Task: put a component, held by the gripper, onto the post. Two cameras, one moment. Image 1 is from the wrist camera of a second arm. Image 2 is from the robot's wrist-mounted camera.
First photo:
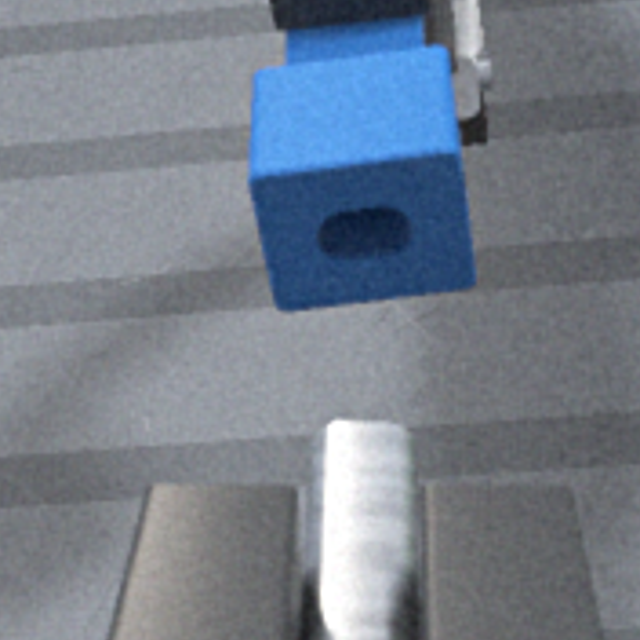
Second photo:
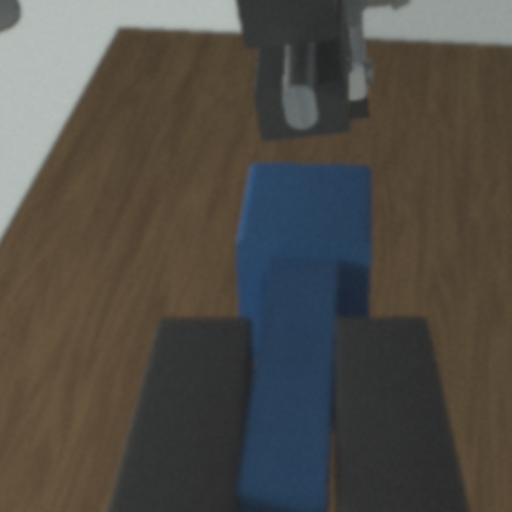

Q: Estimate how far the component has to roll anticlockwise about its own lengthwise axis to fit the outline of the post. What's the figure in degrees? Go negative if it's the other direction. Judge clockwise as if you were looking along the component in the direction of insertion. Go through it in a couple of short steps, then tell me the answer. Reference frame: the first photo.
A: Across its leading end, its midline runs from [261, 248] to [469, 221]
Matched to the post, that would run from [259, 237] to [470, 232]
So it's rolled about 7° clockwise
Final answer: 7
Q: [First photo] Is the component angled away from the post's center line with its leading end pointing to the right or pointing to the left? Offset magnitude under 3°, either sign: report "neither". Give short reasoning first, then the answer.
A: Leading end at [365, 234]
30 mm back along its center line: [357, 40]
If it were straight, that would be at [369, 50]
The difference has a component of 12.3 px to the left
At about 10.9 px/mm, that's 12.3 / 10.9 = 1.1 mm
Its rear end leans asin(1.1 / 30) = 2° that way, so its leading end points to the right
Final answer: neither
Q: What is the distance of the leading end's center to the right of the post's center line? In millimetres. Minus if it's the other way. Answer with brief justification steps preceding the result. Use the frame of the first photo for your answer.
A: Leading end at [365, 234], post at [363, 448]
Gap along the axis ≈ 27.5 mm
Pushed straight on, it lands at [359, 468]
Its miss has a component of 3.6 px to the left
Scale that way ≈ 15.1 px/mm
Offset = 3.6 / 15.1 = 0.2 mm
Final answer: -0.2
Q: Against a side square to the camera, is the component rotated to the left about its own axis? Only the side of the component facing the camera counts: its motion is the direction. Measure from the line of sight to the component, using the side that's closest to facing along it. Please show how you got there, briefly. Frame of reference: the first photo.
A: Across its leading end, its midline runs from [261, 248] to [469, 221]
Square to the camera, that would run from [260, 239] to [470, 230]
So it's rolled about 6° to the left
Final answer: yes
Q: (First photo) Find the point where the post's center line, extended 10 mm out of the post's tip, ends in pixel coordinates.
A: [365, 354]
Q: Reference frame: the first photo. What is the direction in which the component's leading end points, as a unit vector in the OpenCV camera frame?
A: [0.04, 0.62, -0.79]
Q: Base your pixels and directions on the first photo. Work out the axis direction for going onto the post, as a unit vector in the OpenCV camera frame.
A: [0.00, 0.59, -0.81]
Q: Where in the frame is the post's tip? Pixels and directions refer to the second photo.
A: [300, 107]
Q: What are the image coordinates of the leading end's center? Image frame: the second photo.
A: [310, 222]
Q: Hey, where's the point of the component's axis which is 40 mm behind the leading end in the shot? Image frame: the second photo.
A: [288, 482]
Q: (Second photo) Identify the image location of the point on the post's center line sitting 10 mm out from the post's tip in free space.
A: [298, 146]
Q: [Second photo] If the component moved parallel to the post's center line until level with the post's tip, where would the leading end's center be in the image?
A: [312, 104]
